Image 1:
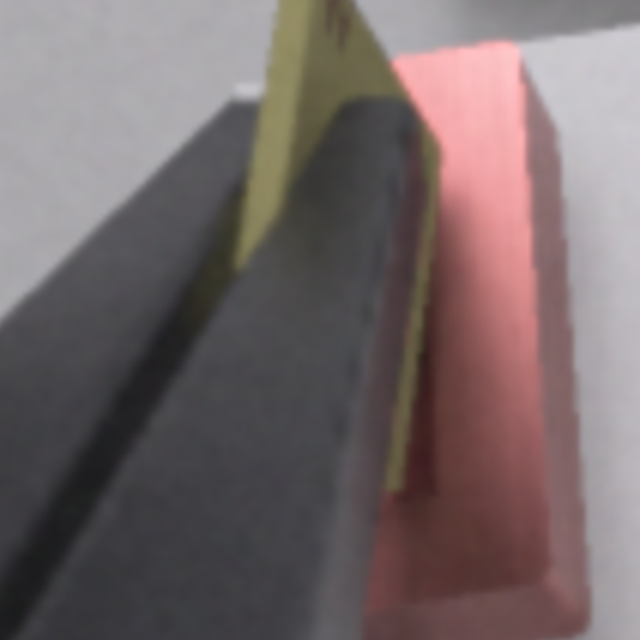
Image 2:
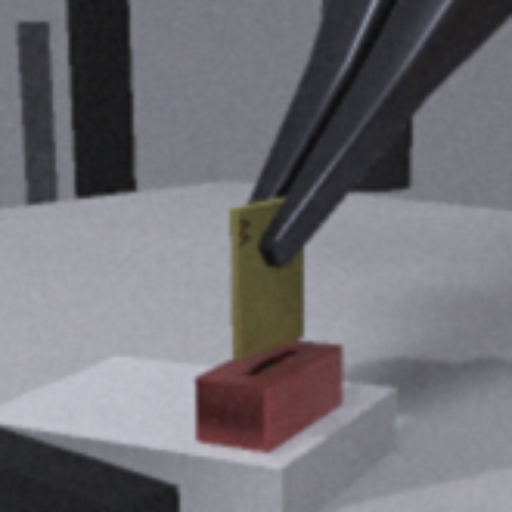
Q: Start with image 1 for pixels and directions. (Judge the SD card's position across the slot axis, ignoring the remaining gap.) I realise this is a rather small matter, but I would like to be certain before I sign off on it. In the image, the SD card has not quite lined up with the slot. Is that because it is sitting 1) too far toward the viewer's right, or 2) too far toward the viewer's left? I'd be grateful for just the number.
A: 1

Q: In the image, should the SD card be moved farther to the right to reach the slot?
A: No

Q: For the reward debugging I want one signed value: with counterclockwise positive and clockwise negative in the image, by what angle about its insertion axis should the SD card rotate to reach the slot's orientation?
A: 10°

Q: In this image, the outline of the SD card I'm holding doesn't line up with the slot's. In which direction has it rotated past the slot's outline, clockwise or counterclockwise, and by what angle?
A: Clockwise, 10°.

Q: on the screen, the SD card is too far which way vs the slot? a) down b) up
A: a

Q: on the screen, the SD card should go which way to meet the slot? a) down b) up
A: b

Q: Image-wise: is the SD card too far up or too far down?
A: Too far down
